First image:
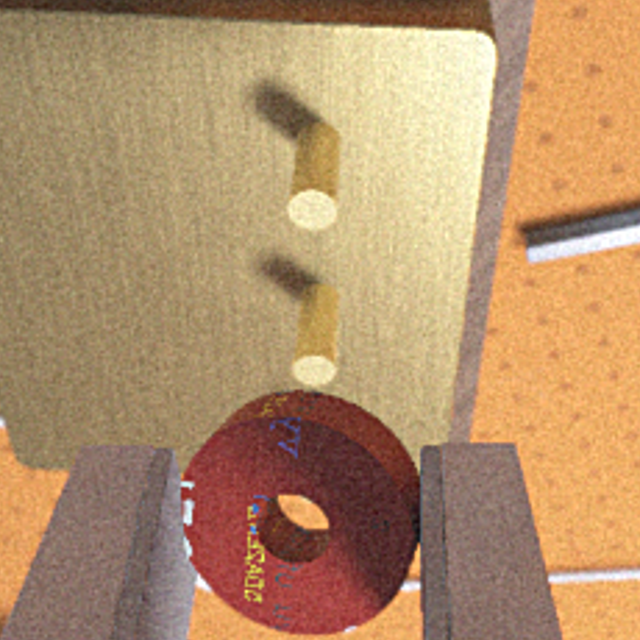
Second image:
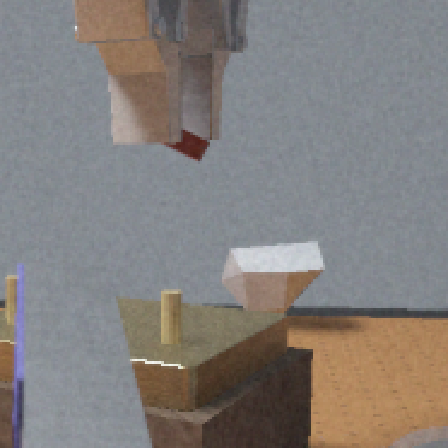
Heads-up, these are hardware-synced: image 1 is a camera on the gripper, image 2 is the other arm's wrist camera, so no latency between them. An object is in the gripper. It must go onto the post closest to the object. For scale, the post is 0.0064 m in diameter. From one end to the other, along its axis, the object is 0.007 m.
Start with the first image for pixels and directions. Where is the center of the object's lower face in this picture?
(312, 496)

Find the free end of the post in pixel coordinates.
(312, 210)

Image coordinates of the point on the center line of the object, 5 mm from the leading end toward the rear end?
(297, 521)

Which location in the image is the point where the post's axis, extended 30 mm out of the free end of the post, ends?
(295, 376)

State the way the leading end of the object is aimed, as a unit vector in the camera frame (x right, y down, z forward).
[0.21, -0.30, 0.93]

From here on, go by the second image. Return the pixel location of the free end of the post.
(171, 291)

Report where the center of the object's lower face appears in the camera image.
(165, 145)

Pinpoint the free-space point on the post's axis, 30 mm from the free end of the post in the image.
(172, 196)

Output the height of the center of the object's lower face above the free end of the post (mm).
45.4

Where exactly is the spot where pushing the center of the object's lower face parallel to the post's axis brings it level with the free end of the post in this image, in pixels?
(165, 292)

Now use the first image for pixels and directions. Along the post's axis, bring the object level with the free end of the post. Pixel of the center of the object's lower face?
(333, 216)

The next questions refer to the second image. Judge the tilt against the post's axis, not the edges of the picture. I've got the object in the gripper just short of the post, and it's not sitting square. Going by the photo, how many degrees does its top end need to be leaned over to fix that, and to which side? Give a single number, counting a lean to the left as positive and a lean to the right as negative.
27°

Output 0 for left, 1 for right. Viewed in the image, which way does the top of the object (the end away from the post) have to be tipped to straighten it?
0

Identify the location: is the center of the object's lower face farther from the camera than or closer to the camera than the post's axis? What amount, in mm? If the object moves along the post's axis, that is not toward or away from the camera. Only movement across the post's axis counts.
2.1 mm closer

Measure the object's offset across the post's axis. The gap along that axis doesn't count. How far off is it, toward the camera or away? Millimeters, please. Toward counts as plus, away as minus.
+2.1 mm

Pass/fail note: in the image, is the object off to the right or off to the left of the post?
Off to the left

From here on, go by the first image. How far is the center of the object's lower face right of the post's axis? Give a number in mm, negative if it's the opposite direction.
2.8

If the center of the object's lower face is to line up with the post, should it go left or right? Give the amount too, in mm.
2.8 mm left
